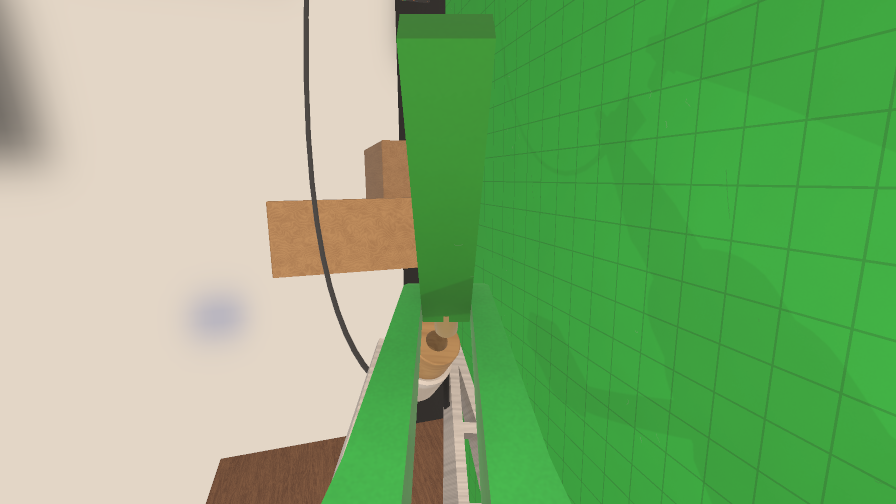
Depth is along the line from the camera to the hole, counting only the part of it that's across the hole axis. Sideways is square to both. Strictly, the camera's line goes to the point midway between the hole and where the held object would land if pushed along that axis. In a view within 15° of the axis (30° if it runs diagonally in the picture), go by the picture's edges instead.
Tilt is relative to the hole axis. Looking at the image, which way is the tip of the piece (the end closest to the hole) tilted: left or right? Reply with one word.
right

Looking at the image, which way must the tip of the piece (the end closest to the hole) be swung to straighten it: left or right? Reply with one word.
left

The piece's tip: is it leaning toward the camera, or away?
away

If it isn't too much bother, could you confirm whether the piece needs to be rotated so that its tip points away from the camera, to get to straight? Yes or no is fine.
No

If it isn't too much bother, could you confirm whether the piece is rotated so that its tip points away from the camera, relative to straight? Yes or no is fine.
Yes

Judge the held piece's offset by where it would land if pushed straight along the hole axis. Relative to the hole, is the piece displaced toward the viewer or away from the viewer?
Toward the viewer

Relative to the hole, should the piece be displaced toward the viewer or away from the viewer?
Away from the viewer

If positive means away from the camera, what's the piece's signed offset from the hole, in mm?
-1.6 mm
